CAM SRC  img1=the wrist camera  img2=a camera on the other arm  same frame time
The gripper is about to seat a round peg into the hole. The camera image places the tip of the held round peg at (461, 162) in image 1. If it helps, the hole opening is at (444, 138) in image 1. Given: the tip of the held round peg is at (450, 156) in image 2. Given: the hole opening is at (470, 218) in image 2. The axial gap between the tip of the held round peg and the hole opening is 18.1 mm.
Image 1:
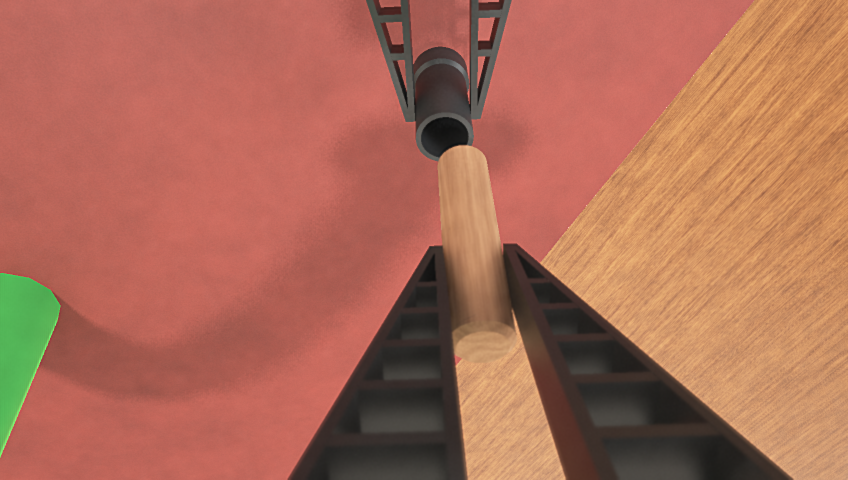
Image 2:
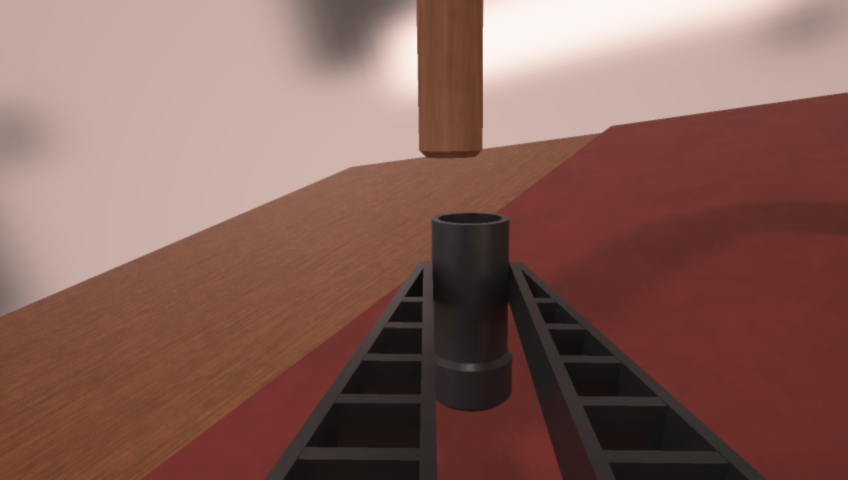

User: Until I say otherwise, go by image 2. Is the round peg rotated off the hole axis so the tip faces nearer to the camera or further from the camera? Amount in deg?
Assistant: 0 degrees
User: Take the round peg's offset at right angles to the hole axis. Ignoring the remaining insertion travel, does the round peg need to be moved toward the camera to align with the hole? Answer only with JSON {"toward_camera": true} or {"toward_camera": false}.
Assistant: {"toward_camera": false}
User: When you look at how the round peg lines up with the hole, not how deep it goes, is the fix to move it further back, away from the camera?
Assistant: Yes
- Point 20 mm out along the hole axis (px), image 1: (447, 167)
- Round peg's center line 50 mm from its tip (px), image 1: (472, 259)
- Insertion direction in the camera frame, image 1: [-0.02, -0.69, 0.72]
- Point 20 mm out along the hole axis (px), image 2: (470, 149)
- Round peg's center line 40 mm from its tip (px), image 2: (449, 9)
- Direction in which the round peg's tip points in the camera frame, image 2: [0.02, 0.98, 0.20]
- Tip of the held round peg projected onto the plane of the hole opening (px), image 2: (451, 218)
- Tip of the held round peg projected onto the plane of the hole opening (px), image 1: (458, 136)
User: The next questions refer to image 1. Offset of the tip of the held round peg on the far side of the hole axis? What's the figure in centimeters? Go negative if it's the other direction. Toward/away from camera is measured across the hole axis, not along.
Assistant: 0.0
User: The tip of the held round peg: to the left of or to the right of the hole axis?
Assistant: Right
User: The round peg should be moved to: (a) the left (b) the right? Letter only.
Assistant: a
